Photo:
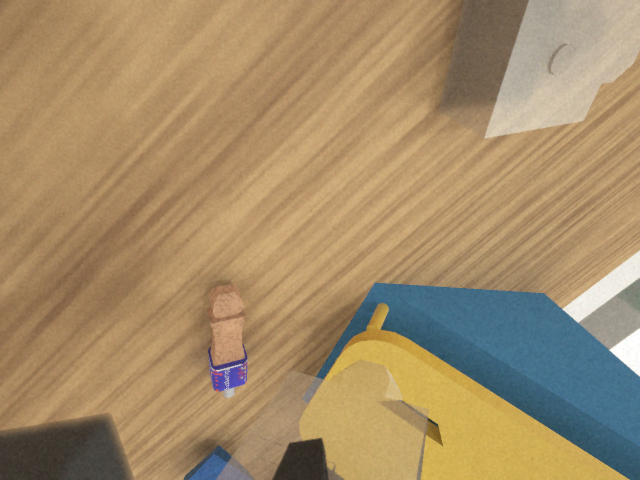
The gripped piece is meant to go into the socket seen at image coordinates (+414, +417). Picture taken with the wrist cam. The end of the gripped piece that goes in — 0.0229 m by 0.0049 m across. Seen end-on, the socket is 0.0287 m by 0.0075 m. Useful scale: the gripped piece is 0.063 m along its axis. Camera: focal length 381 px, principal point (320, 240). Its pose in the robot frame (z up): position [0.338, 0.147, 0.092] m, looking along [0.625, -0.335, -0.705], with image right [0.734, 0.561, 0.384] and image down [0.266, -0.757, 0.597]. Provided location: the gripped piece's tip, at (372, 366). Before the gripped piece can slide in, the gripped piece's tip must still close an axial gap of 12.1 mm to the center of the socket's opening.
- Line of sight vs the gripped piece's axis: 36.7 degrees
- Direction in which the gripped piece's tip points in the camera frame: [0.33, -0.28, 0.90]
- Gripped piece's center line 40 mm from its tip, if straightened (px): (331, 466)
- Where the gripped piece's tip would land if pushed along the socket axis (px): (380, 345)
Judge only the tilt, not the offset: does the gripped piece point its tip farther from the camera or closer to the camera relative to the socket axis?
Farther
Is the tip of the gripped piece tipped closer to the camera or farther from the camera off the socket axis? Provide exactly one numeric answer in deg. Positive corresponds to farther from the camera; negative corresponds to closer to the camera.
+2.6
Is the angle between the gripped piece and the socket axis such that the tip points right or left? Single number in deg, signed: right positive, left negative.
-1.4
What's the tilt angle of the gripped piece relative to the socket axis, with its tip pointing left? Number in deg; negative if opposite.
+1.4
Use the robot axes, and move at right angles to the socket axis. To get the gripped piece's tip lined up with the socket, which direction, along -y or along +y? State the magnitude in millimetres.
-y, 15.4 mm
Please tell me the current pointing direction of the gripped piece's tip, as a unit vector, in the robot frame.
[0.73, 0.10, -0.67]
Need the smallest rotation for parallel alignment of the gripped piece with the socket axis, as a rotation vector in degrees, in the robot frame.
[2, 0, 2]
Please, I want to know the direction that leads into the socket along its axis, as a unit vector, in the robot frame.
[0.73, 0.15, -0.67]
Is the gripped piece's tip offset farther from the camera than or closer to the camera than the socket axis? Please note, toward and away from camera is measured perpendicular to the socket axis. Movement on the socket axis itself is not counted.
Closer
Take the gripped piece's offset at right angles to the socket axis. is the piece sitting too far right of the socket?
no
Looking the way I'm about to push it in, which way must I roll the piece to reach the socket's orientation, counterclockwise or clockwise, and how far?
Clockwise, 22.9°.
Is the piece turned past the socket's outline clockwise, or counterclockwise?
counterclockwise
